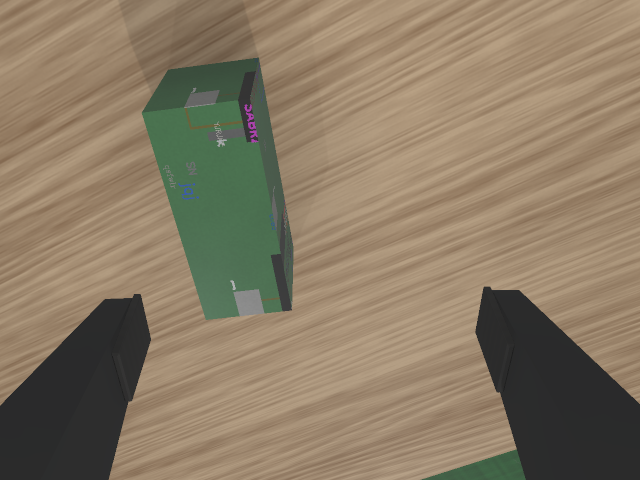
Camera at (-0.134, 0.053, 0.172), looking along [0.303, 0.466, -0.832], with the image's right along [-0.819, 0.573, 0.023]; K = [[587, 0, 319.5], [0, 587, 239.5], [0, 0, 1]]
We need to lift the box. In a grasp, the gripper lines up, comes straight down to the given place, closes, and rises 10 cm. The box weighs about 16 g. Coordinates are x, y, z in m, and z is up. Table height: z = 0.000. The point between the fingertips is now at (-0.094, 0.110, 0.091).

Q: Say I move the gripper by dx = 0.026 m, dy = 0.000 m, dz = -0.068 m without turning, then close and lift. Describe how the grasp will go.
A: It's held firmly, and lifts cleanly.
